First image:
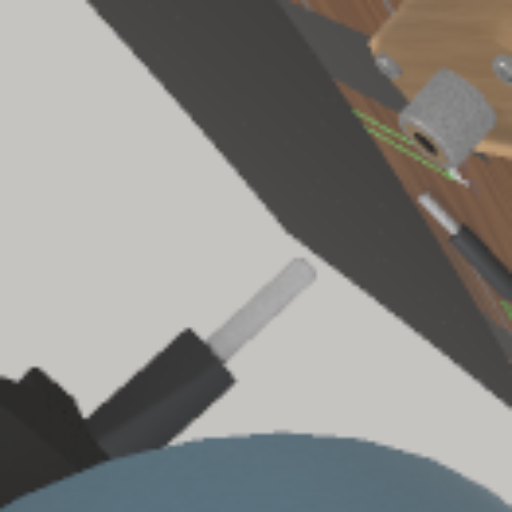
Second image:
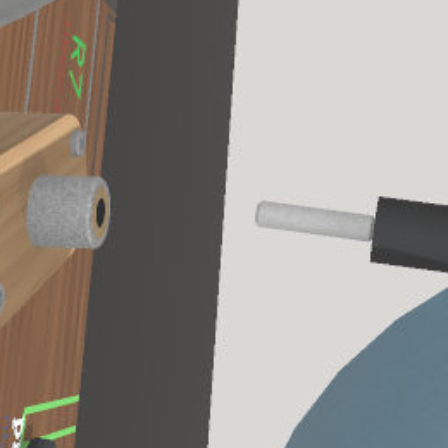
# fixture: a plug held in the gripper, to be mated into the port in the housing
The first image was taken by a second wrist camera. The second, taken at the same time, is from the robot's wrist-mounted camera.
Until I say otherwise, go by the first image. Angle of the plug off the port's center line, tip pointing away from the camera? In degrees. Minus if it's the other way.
4

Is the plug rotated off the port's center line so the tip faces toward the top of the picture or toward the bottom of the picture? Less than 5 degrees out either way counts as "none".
none

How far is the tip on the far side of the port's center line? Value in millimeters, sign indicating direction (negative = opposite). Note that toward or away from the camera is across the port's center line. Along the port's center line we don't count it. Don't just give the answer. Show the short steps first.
The first image: tip at (308, 265), port at (426, 143)
The second image: tip at (257, 213), port at (100, 212)
Let g be the gap along the axis, d the offset away from the first image's camera, and s the offset downward in the first image
s ≈ -0.8 mm
In the first image it looks 22.9 mm out along the axis: 0.96 g + 0.27 d = 22.9
In the second image it looks -0.7 mm across the axis (down is positive): -0.66 d - 0.75 s = -0.7
Solving: g = 23.3 mm, d = 2.0 mm
Final answer: 2.0

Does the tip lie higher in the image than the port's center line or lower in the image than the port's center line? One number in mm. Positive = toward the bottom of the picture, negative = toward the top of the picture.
-0.8
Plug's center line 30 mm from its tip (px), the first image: (145, 414)
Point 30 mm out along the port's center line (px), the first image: (280, 305)
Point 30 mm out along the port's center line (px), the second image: (300, 219)
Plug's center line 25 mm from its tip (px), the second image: (420, 235)
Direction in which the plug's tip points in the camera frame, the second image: [-0.99, -0.13, 0.04]
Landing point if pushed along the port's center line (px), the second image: (104, 208)
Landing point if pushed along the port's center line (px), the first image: (419, 142)

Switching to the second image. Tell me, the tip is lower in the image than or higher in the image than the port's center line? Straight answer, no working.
Higher

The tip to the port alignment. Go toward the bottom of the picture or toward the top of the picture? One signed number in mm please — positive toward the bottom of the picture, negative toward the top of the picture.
0.7
